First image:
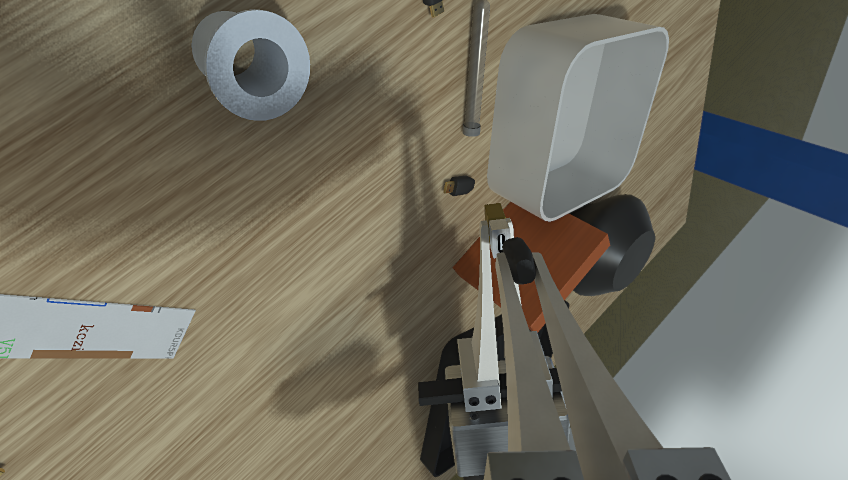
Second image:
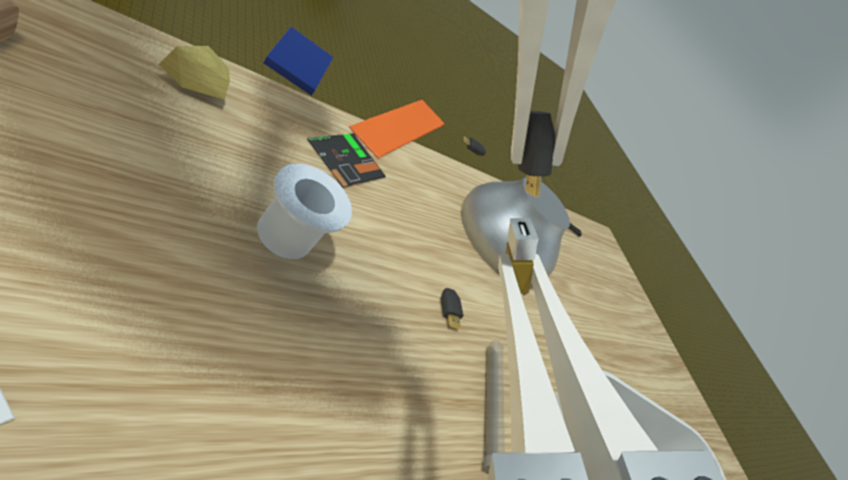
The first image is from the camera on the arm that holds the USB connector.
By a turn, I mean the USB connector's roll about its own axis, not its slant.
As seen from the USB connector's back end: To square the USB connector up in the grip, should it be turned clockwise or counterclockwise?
clockwise
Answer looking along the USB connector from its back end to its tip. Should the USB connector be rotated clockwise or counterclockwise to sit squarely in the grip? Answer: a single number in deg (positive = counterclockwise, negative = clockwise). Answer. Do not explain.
-14
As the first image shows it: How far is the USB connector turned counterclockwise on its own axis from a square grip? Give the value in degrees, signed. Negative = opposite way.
+14
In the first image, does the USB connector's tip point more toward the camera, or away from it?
away
